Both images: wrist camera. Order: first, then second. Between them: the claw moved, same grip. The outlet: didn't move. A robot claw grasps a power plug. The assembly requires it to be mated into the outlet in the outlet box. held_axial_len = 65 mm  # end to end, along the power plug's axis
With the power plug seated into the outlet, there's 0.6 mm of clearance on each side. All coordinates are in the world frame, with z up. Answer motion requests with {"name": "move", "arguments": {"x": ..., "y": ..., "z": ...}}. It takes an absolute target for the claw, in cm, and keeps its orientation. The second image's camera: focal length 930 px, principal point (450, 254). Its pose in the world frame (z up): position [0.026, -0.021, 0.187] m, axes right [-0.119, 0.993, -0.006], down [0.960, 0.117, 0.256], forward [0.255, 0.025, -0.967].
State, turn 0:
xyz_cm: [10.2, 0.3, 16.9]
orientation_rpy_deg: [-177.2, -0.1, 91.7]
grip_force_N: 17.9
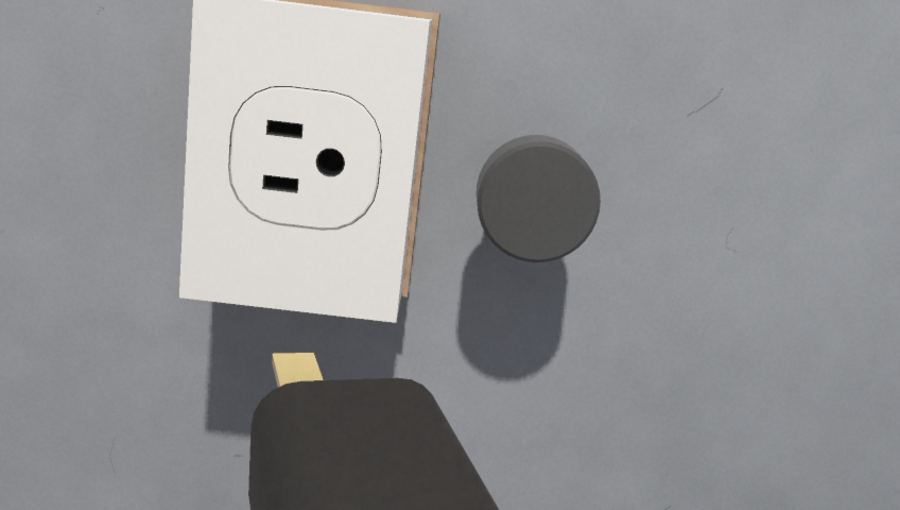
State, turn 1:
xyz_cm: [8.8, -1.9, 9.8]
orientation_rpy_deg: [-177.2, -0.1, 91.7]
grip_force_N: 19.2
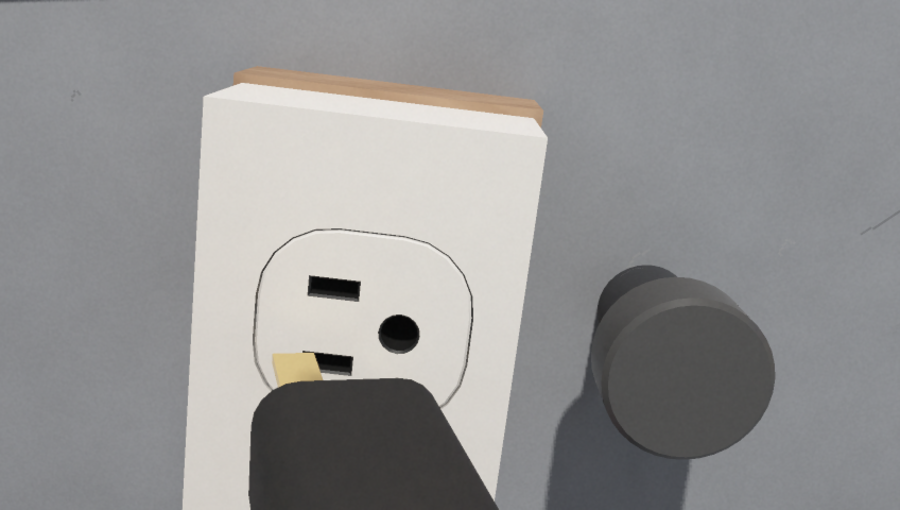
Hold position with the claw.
{"name": "move", "arguments": {"x": 8.8, "y": -1.9, "z": 9.8}}
